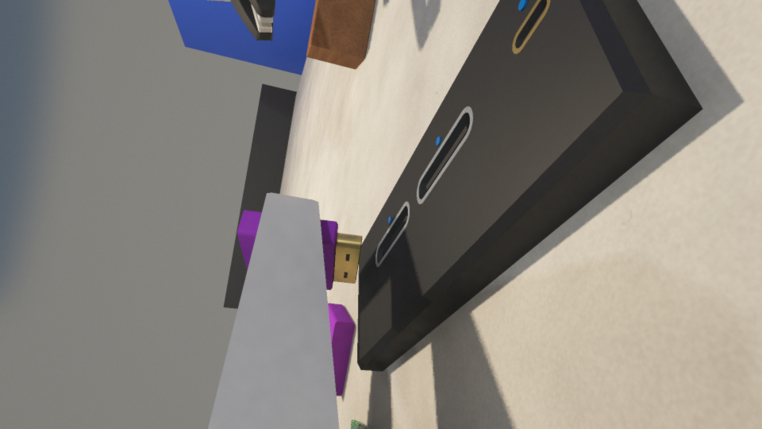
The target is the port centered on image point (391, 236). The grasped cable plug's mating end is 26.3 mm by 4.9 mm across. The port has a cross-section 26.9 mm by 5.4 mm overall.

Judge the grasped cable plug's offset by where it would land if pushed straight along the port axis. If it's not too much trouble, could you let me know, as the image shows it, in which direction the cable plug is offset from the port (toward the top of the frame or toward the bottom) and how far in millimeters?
Toward the bottom of the frame, 8.7 mm
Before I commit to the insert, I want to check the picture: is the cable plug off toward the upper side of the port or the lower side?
It's off toward the lower side in the picture.
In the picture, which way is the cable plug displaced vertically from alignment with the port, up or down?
Down
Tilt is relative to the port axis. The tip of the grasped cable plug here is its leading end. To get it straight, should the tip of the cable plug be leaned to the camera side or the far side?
Lean it 12° to the far side.
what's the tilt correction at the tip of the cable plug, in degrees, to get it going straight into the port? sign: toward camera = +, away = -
-12°
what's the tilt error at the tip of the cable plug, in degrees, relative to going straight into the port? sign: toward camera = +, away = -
+12°
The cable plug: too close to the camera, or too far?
Too far
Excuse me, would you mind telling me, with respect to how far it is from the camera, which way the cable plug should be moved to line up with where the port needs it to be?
Nearer the camera
